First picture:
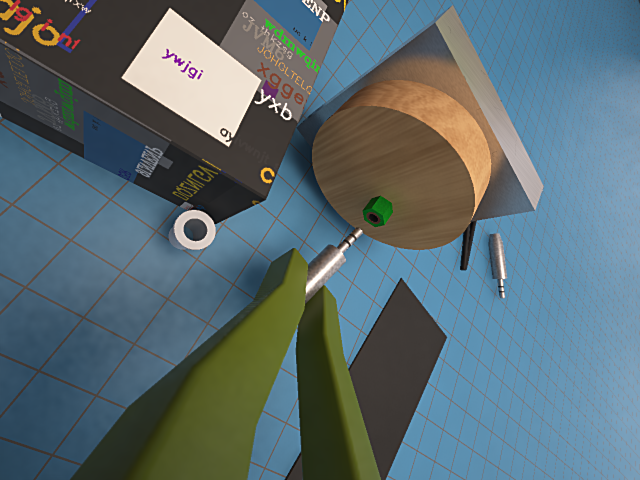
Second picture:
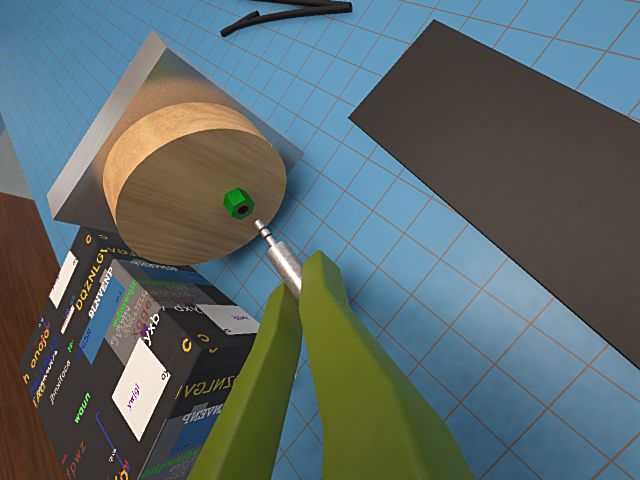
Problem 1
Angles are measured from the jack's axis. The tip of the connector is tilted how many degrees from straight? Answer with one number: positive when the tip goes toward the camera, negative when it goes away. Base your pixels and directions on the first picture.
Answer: +7.2°

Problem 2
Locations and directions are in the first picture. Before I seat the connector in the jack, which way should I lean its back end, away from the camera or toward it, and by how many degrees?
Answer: Toward the camera, by 7.2 degrees.

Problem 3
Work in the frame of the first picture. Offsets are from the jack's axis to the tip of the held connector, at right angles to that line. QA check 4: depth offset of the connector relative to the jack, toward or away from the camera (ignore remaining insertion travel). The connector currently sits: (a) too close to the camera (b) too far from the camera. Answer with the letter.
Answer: b

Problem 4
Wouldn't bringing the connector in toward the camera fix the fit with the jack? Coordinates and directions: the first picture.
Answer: Yes

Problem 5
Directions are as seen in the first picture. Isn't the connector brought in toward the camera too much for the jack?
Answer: No

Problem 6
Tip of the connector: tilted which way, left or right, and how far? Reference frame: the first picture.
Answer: 8.2° to the right

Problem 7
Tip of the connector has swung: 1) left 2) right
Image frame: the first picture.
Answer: 2

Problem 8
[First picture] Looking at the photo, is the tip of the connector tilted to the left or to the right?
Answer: To the right.

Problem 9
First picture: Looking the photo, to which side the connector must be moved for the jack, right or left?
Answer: Right

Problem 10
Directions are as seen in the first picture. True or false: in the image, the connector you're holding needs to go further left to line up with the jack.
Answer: False
